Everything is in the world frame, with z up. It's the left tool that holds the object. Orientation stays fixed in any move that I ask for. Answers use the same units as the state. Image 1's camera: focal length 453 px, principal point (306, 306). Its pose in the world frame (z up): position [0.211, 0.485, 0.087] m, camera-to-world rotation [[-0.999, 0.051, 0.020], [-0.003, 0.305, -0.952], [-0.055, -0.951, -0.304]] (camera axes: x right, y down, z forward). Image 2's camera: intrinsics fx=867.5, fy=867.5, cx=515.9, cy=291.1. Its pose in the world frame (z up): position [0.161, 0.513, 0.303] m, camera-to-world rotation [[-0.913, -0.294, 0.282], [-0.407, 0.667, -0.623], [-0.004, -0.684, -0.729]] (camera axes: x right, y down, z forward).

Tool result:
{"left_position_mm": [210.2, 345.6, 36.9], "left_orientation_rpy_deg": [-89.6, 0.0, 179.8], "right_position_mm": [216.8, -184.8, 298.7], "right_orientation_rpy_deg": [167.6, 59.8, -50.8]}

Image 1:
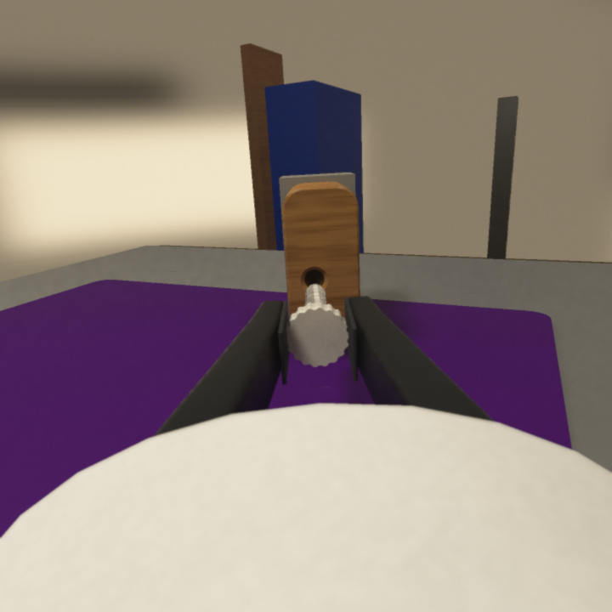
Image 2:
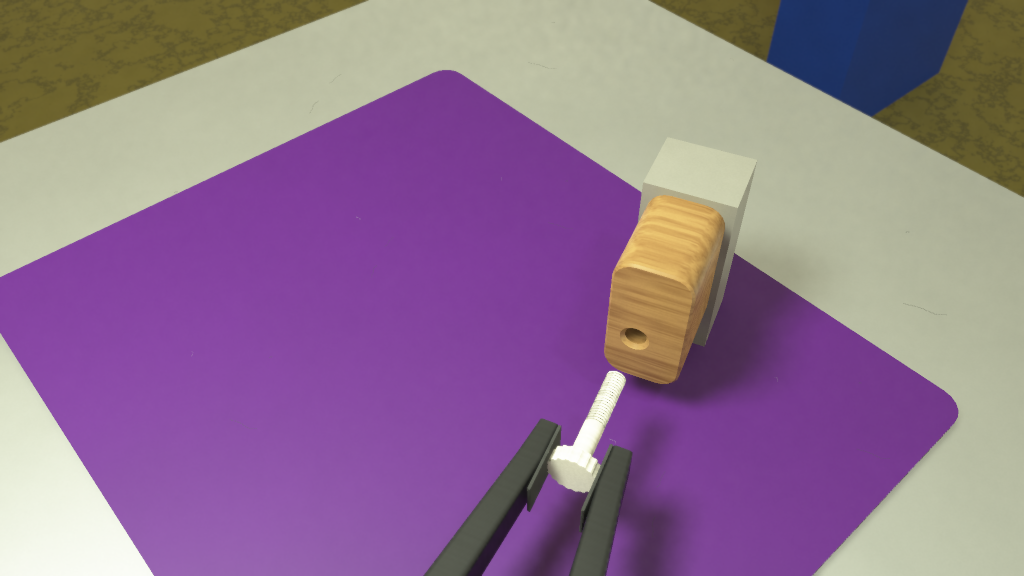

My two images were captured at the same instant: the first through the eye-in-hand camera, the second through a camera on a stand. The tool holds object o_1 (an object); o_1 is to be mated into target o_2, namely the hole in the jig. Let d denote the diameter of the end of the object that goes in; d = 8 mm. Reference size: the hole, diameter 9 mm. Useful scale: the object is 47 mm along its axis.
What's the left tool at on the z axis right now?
36.9 mm
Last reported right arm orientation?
[167.6, 59.8, -50.8]
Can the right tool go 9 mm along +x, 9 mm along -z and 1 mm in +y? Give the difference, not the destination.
[9.0, 1.0, -9.0]
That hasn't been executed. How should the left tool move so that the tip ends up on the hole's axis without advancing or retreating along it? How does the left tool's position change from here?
[0.0, 0.0, 0.0]
